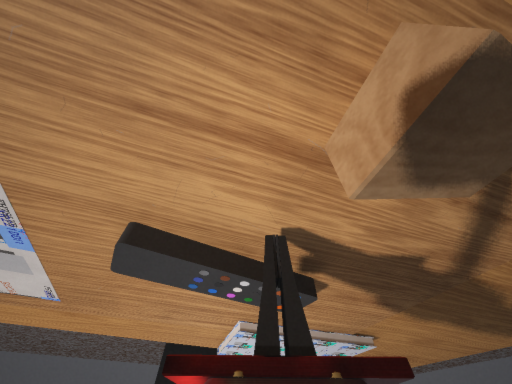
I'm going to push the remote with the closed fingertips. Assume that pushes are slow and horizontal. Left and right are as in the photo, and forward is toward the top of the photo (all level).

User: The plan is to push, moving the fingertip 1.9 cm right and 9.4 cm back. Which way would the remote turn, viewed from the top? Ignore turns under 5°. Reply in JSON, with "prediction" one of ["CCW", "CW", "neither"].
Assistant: {"prediction": "CW"}

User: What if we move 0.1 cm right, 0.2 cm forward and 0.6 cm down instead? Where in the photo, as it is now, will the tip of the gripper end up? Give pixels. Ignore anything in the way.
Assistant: (276, 229)

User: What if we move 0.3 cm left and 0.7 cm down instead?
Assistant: (269, 230)
